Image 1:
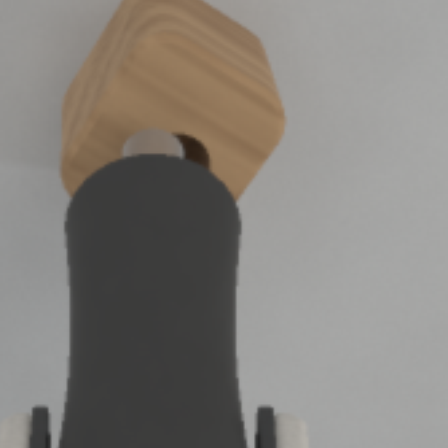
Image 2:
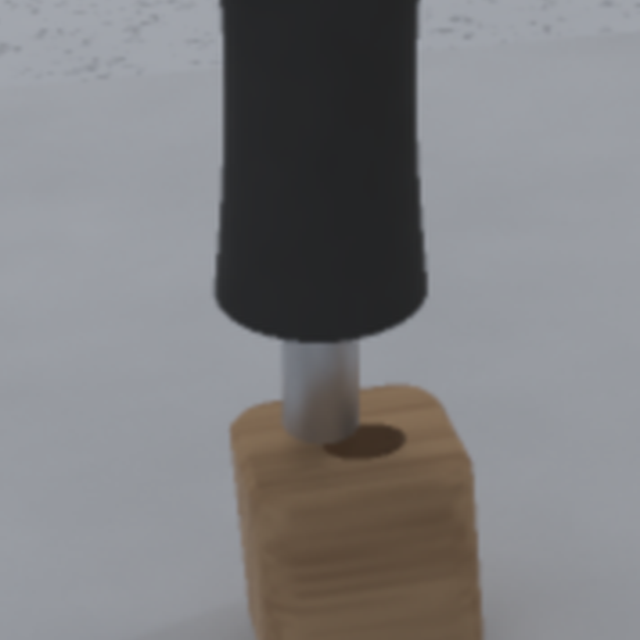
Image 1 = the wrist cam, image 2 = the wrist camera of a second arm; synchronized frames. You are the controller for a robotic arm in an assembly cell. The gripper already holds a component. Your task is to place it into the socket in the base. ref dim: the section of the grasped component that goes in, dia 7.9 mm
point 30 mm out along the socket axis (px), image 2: (340, 164)
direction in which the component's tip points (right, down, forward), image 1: [0.00, -0.70, 0.71]
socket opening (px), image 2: (363, 441)
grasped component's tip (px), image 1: (152, 154)
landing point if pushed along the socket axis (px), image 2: (322, 445)
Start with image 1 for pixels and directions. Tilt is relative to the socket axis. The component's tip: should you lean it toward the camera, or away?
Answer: away
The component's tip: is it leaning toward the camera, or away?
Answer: toward
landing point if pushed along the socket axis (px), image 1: (152, 146)
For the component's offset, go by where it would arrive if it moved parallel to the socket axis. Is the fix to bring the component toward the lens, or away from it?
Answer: Away from the lens, 3.0 mm.
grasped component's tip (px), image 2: (320, 424)
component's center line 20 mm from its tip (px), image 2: (320, 254)
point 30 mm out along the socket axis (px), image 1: (192, 275)
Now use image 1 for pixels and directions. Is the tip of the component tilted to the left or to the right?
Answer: The tip is tilted to the right.
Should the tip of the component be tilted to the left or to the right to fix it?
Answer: The tip should be tilted to the left.
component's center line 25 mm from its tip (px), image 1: (152, 276)
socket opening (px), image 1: (177, 165)
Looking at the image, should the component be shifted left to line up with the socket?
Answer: No
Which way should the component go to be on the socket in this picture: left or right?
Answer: right
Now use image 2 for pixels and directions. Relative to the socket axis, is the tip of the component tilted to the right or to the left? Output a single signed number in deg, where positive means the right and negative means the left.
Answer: -4
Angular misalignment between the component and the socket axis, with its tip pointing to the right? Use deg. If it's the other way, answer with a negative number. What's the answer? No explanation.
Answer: -4
